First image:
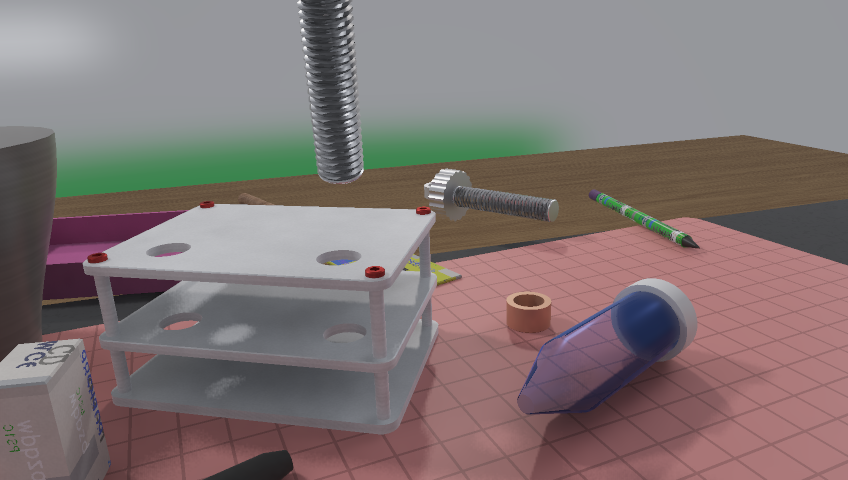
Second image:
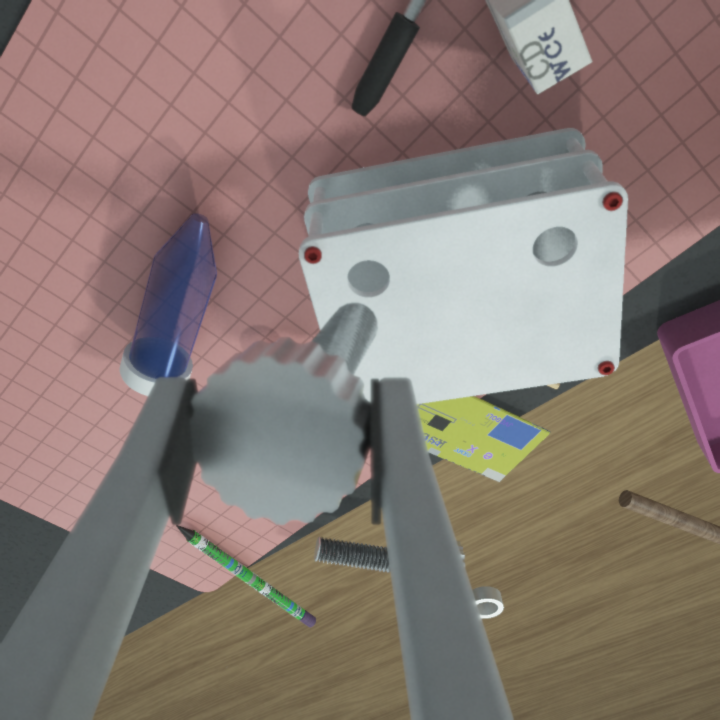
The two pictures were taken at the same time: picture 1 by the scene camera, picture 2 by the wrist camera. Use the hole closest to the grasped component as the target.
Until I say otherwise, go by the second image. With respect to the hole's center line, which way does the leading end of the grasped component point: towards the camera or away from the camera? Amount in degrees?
19° away
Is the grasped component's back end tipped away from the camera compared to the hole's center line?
No
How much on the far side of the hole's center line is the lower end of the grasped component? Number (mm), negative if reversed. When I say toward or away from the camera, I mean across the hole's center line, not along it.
-2
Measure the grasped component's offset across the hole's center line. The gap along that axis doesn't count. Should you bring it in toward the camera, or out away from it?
Out away from it
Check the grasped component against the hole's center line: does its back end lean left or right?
Left
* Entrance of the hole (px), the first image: [338, 257]
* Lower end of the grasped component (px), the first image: [341, 172]
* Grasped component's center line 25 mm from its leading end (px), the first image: [334, 105]
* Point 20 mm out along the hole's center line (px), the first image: [334, 204]
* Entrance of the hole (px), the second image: [368, 279]
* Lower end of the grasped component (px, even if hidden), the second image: [355, 324]
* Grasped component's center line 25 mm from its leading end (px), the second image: [340, 346]
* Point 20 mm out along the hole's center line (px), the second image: [369, 308]
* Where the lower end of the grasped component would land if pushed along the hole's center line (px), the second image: [356, 275]
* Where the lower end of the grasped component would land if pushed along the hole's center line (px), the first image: [347, 260]
